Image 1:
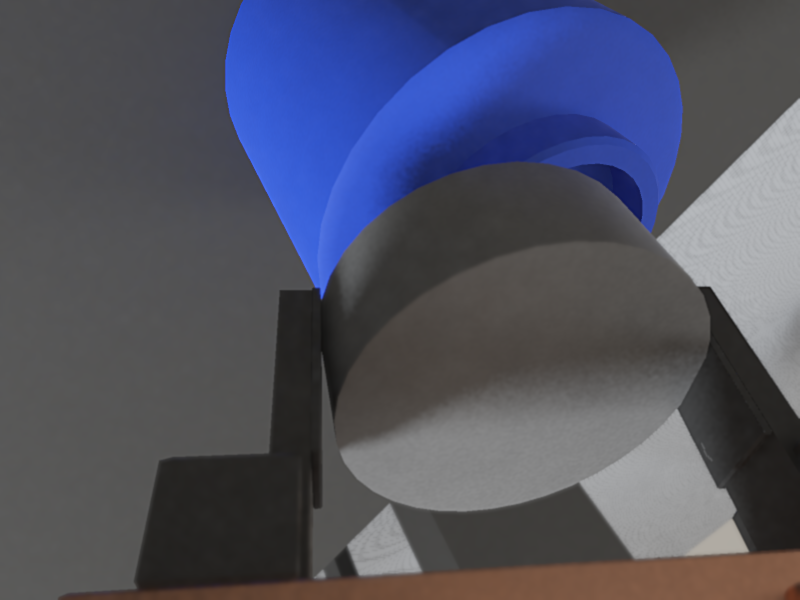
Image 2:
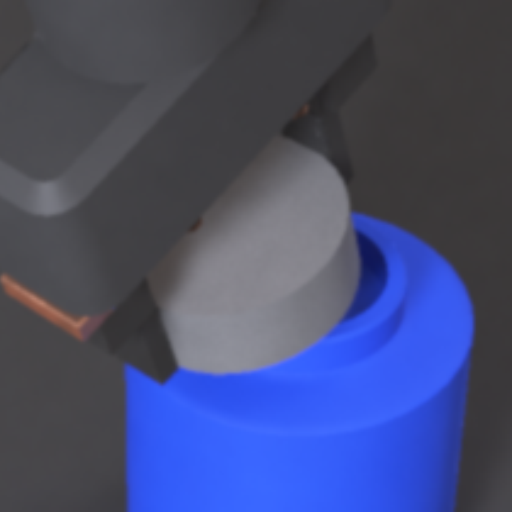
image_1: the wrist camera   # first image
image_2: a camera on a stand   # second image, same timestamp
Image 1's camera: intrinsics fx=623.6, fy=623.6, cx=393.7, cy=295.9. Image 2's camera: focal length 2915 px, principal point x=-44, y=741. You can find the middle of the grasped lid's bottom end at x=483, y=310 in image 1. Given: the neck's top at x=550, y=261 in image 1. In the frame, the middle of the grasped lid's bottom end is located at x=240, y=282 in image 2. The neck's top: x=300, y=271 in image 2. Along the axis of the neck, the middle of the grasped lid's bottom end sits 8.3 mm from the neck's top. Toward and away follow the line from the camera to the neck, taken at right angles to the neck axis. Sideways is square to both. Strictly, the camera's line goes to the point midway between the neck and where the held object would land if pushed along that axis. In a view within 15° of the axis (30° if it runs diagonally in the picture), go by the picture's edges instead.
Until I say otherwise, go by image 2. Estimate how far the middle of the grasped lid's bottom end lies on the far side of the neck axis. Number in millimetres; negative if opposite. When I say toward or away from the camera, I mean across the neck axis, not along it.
-14.0
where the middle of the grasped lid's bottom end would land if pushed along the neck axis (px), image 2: x=239, y=310
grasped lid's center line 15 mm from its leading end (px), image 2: x=229, y=236
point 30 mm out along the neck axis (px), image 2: x=305, y=166
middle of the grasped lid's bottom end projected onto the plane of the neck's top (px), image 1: x=459, y=279
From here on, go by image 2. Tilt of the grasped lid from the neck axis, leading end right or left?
right
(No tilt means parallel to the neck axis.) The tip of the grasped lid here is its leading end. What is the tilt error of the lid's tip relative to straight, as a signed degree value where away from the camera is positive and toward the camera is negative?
+7.9°
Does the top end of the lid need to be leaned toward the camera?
No
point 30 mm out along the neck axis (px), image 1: x=662, y=378
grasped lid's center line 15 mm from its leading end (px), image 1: x=514, y=377
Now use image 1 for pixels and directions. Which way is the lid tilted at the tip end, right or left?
Right
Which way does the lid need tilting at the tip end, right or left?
Left
